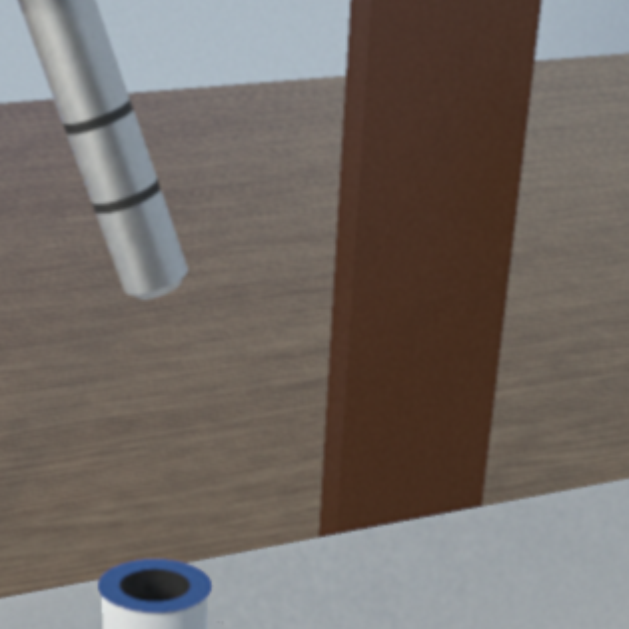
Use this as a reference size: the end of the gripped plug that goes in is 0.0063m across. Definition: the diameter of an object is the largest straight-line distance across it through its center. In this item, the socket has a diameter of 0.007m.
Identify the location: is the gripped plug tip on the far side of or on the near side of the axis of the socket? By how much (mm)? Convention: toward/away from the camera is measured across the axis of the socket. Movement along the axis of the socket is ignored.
7.4 mm to the far side

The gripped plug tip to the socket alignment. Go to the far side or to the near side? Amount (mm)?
7.4 mm to the near side

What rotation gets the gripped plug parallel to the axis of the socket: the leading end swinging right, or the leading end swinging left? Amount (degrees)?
19 degrees left

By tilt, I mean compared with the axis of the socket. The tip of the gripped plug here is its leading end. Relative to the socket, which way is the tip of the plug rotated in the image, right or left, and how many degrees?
Right, 19 degrees
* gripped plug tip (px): (159, 288)
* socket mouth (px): (154, 585)
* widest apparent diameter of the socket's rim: 71 px
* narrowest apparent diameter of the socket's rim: 34 px
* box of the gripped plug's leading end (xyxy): [137, 278, 181, 299]
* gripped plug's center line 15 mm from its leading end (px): (105, 136)
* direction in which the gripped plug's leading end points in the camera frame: [0.32, 0.84, 0.44]
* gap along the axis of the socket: 27.7 mm
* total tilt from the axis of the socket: 19 degrees
